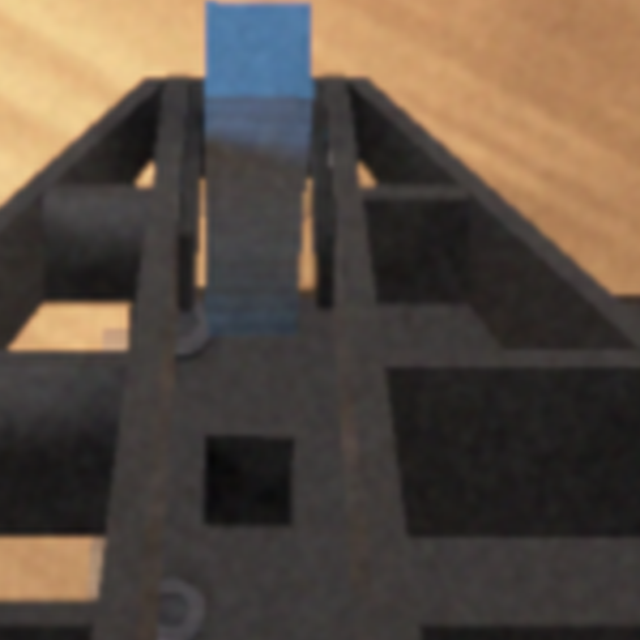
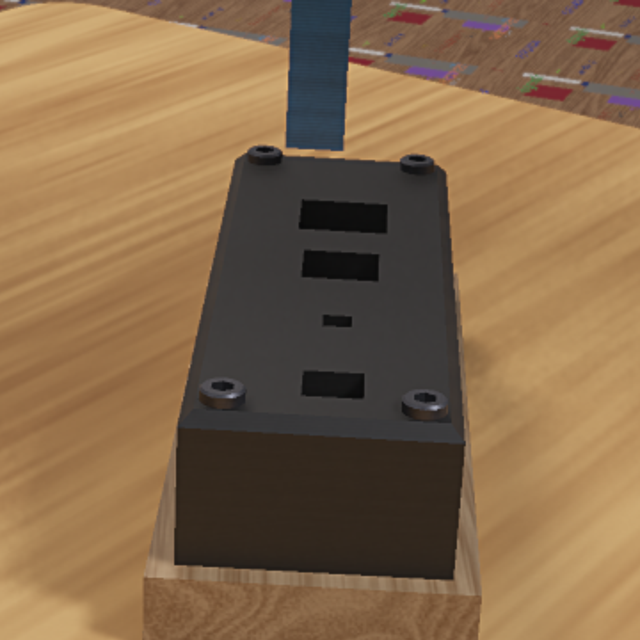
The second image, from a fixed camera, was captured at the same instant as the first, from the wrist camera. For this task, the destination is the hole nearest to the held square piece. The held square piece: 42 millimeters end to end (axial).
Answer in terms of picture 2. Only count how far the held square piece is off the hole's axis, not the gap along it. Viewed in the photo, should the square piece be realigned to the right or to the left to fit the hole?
Right
